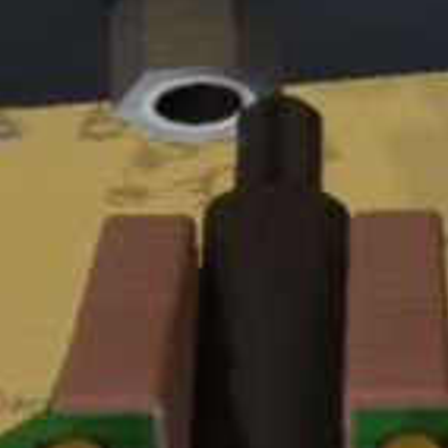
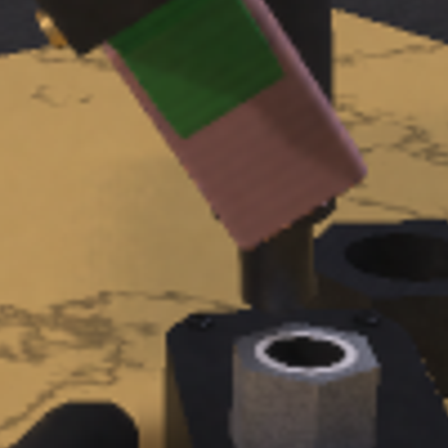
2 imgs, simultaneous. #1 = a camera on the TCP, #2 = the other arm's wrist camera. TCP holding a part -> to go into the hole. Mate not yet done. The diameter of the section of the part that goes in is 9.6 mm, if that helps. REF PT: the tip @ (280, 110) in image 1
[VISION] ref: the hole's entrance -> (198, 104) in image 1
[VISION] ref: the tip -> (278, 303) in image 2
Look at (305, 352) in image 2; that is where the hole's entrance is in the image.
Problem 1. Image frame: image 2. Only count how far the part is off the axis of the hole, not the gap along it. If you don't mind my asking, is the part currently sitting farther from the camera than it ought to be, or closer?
farther
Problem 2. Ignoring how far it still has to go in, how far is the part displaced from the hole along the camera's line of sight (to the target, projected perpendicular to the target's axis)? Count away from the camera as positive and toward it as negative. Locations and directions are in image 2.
+8.6 mm
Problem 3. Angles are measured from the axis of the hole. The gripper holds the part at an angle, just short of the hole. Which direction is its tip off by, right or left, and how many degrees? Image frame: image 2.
Right, 5 degrees
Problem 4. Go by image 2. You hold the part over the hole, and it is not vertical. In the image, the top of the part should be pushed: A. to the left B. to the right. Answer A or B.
B
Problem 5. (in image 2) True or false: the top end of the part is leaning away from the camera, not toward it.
False
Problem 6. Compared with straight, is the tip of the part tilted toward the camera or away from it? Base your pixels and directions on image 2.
The tip is tilted 6° away from the camera.
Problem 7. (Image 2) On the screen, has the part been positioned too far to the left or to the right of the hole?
It has been positioned too far to the left.
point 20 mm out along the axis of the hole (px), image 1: (207, 268)
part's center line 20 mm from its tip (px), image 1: (275, 270)
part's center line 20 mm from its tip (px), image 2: (272, 161)
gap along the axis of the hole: 3.0 mm
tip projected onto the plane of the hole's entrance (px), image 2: (277, 324)
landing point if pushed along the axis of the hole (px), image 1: (278, 87)
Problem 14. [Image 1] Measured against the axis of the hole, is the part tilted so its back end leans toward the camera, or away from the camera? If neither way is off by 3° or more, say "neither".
toward
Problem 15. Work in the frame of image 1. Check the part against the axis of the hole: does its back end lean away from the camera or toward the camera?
toward
